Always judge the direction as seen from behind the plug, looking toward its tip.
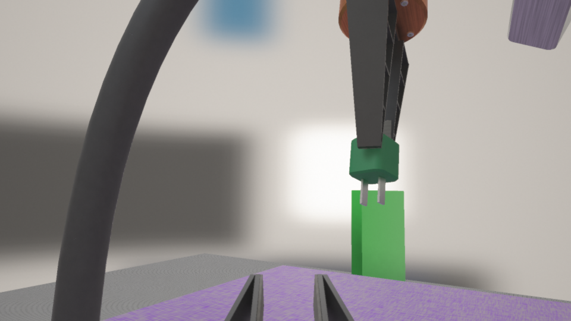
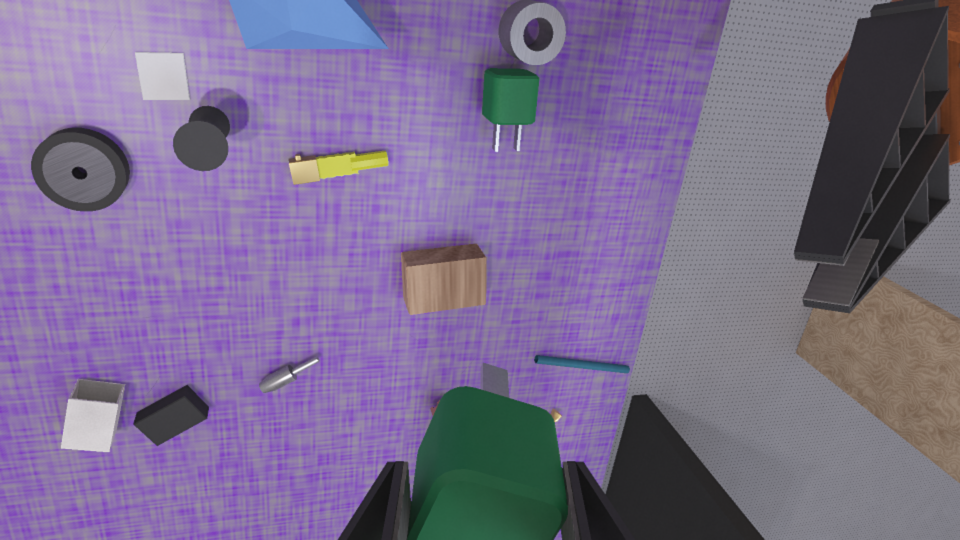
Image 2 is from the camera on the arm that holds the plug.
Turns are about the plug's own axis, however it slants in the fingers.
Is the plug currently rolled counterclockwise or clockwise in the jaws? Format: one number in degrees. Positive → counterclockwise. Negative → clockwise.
-21

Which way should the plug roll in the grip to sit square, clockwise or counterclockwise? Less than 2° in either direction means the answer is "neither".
Counterclockwise
